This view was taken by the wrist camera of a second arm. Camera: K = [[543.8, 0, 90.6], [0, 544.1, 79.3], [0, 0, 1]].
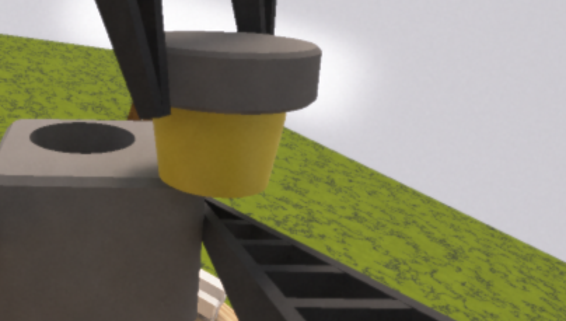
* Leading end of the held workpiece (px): (212, 176)
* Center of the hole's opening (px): (82, 136)
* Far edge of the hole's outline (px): (88, 122)
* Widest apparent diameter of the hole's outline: 106 px
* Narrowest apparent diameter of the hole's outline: 31 px
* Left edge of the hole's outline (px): (30, 133)
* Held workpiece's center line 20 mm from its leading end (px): (218, 90)
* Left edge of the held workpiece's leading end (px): (158, 173)
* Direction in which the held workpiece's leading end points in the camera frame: [-0.02, 0.98, 0.19]

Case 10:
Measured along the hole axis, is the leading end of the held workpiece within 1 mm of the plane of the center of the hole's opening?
Yes
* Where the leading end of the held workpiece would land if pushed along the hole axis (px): (212, 177)
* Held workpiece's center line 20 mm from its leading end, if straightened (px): (218, 90)

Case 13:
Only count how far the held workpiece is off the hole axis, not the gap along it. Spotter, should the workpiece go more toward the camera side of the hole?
No
